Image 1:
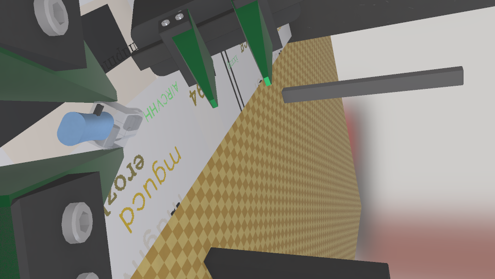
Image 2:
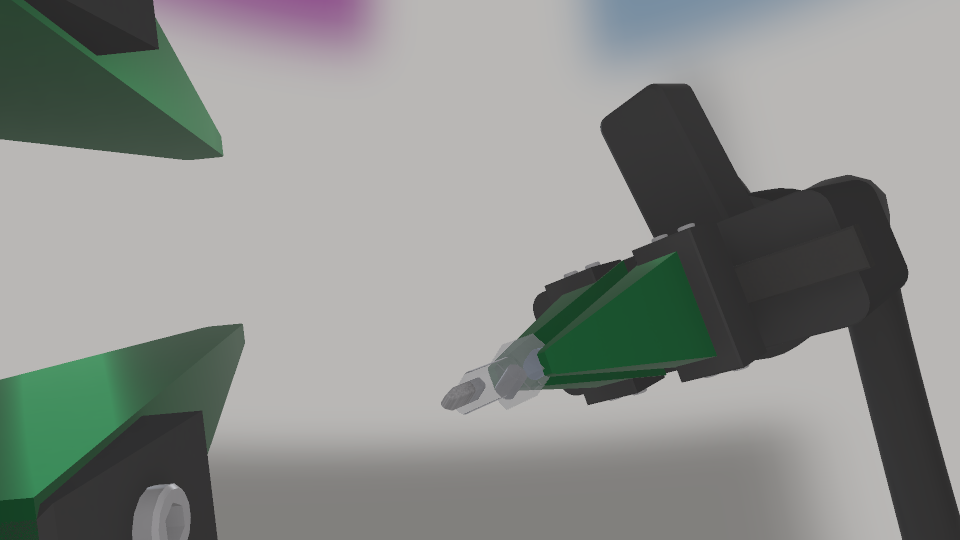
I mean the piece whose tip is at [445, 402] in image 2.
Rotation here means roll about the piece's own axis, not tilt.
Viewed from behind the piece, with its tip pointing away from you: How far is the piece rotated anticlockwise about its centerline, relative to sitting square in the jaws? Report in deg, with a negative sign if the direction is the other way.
-31
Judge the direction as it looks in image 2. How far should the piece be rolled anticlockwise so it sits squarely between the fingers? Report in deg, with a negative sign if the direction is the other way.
-31
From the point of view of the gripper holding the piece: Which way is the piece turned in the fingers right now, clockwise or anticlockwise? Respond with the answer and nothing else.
clockwise
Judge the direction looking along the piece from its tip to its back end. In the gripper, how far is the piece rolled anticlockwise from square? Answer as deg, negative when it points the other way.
31
